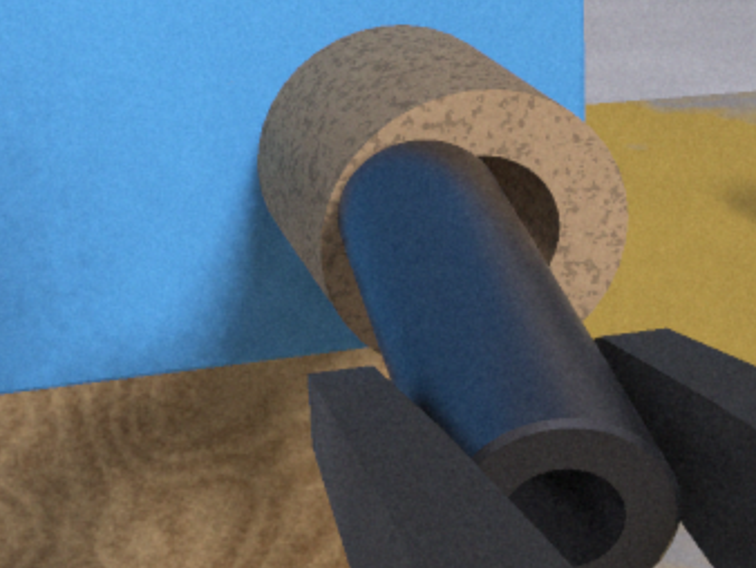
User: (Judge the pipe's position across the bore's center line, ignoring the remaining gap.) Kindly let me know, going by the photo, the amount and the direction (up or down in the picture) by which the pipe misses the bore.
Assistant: Up, 3.0 mm

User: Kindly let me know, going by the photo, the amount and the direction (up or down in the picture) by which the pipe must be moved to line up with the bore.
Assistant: Down, 3.0 mm

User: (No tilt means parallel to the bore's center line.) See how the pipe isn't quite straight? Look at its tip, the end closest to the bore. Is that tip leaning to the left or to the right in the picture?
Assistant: Right

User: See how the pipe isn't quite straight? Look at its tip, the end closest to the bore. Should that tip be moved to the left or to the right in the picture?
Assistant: Left

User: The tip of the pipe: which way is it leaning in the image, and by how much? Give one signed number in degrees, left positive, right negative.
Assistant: -7°

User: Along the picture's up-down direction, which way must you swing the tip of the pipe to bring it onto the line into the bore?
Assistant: Downward

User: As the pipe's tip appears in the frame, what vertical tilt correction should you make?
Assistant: Tip tilted down

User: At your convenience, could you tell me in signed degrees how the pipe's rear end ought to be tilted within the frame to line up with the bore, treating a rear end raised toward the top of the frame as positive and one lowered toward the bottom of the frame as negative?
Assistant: +5°

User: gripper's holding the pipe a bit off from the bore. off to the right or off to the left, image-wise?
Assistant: to the left

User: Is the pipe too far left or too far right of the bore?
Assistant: left

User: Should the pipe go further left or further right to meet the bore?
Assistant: right
